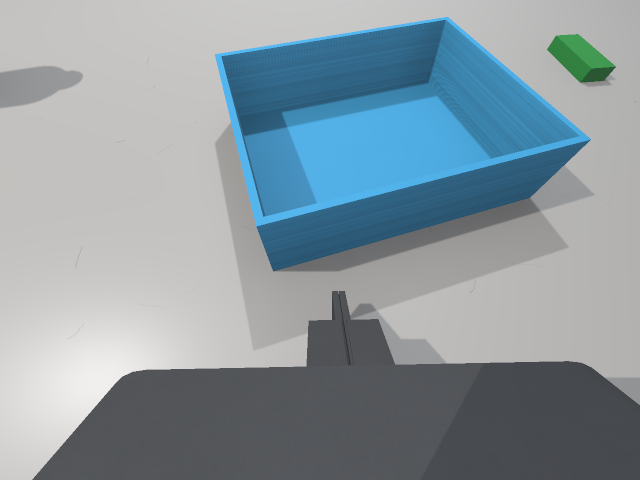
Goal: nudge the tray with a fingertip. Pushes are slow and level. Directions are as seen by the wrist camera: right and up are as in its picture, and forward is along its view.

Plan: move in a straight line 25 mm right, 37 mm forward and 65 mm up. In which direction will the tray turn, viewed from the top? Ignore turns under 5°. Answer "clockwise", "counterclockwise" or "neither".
neither

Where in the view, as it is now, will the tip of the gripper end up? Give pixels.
(373, 193)

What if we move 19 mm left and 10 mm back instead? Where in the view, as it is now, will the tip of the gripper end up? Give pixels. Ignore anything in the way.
(299, 314)

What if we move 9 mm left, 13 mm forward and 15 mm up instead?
(320, 276)
